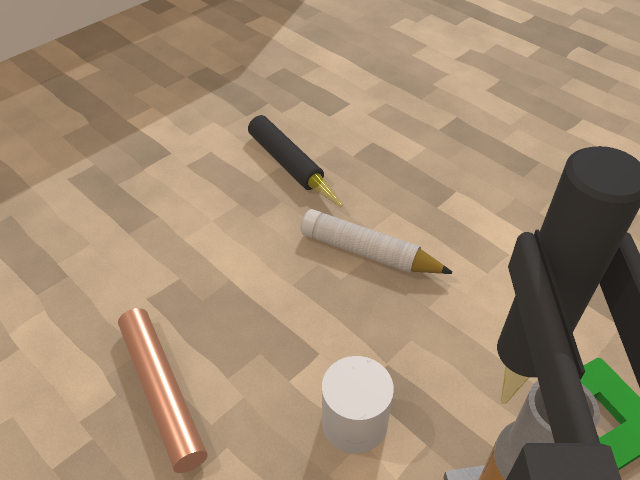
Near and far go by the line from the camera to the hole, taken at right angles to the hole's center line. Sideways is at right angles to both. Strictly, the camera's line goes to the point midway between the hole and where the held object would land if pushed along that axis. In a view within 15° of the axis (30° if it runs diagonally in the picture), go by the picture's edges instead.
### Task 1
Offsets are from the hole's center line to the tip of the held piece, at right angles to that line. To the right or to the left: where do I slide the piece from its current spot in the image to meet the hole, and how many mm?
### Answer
To the right, 15.4 mm
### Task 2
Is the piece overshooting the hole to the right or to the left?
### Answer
left
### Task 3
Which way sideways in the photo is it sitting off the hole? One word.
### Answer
left
